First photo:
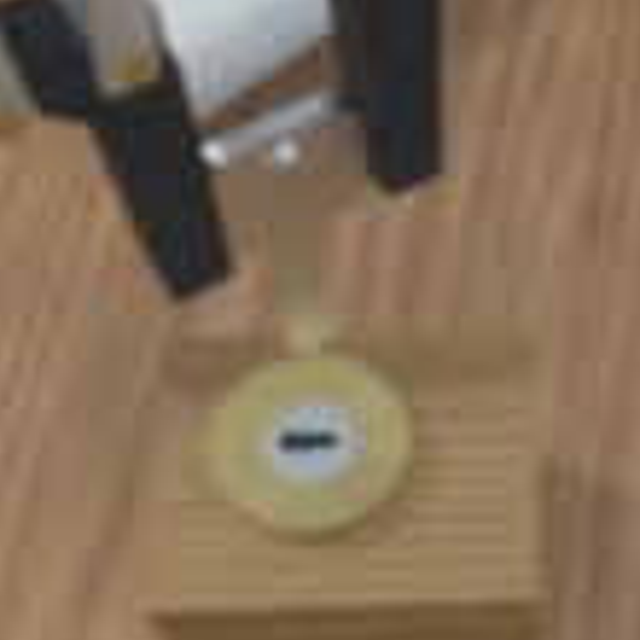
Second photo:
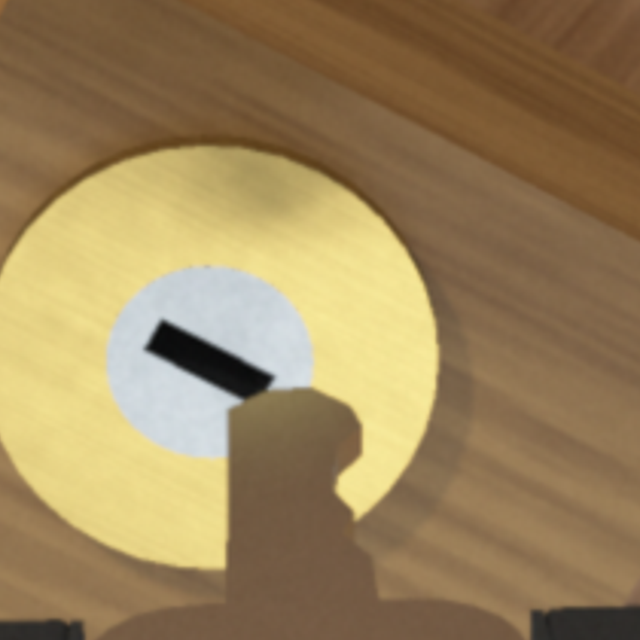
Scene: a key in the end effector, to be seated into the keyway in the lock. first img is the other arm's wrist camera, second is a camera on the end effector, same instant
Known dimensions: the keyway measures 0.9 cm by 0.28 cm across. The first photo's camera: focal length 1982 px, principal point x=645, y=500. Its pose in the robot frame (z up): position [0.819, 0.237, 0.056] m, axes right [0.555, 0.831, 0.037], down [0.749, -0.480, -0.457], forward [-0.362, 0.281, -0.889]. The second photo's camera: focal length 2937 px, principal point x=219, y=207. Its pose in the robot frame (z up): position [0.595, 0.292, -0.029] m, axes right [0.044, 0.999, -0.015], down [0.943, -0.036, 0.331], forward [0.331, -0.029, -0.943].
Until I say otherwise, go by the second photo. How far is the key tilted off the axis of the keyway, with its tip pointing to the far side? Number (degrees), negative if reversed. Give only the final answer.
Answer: 0

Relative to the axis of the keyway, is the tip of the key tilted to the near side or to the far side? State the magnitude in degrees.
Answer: 0 degrees

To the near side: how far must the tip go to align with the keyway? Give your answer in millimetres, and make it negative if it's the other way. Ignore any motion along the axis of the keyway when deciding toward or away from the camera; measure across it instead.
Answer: -4.8

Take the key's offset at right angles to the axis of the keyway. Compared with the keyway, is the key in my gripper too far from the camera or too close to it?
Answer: It's too close to the camera.

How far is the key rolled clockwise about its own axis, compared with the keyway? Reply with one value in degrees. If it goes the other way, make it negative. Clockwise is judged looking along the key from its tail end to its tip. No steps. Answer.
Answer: -30

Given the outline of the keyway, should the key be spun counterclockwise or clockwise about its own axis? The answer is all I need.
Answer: Clockwise
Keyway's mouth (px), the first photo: x=309, y=441
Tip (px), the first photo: x=314, y=343
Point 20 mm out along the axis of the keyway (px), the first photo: x=293, y=375
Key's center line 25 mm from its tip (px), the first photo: x=297, y=247
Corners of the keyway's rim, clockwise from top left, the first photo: x=280, y=434, x=338, y=433, x=338, y=448, x=280, y=450
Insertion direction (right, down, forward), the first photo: [-0.04, 0.46, 0.89]
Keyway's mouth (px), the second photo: x=209, y=362
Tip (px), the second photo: x=293, y=402
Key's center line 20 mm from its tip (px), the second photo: x=300, y=545
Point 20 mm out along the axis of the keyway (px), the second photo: x=203, y=485
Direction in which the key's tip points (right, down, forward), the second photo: [0.00, -0.34, 0.94]
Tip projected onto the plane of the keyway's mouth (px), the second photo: x=291, y=298
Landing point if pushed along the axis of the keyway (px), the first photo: x=327, y=403

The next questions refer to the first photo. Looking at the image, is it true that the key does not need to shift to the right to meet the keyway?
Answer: Yes
